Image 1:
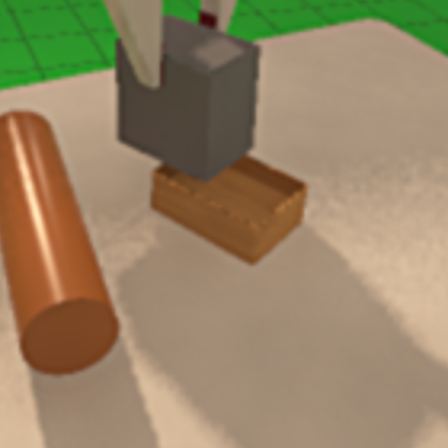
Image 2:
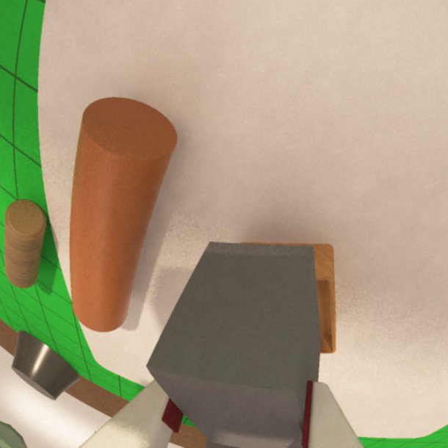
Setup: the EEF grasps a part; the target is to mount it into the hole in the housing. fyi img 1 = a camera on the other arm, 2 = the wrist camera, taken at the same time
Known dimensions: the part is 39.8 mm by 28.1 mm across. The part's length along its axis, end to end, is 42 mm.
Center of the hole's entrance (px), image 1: (230, 177)
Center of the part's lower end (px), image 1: (184, 146)
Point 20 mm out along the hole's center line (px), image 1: (236, 128)
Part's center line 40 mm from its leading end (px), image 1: (187, 45)
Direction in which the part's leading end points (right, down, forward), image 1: [0.00, 0.91, 0.42]
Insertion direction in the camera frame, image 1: [-0.05, 0.90, 0.44]
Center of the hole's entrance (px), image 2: (285, 321)
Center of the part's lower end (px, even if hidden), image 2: (270, 295)
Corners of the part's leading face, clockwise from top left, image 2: (214, 242), (310, 246), (318, 335), (241, 330)
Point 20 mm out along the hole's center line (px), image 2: (279, 371)
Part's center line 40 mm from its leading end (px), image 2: (241, 420)
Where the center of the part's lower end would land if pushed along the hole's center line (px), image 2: (272, 284)
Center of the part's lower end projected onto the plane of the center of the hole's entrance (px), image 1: (183, 157)

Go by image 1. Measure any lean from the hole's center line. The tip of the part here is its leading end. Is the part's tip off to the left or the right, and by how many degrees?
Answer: The right, 3°

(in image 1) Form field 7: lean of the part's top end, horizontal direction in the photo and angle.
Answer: Left, 3°

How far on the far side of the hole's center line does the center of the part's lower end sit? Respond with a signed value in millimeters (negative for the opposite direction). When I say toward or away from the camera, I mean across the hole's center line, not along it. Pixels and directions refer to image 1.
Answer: 9

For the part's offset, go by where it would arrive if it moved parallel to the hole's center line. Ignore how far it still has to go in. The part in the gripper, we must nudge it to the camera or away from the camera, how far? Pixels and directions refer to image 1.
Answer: To the camera, 9 mm.
